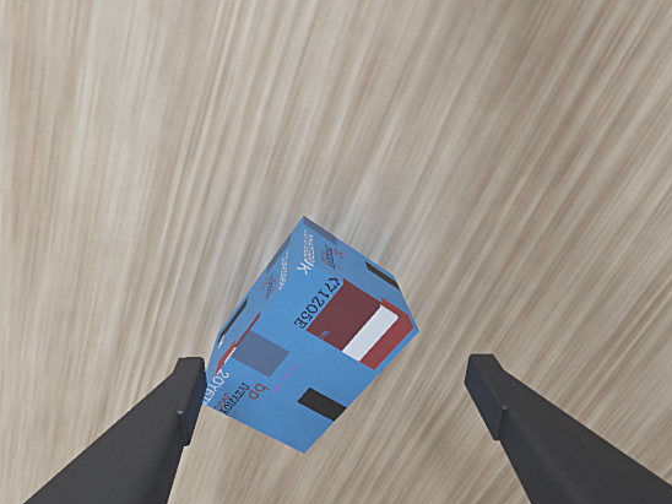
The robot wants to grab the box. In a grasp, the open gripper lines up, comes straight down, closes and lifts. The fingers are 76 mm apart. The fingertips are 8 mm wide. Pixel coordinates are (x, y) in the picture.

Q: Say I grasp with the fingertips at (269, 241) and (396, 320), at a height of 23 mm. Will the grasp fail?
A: No.
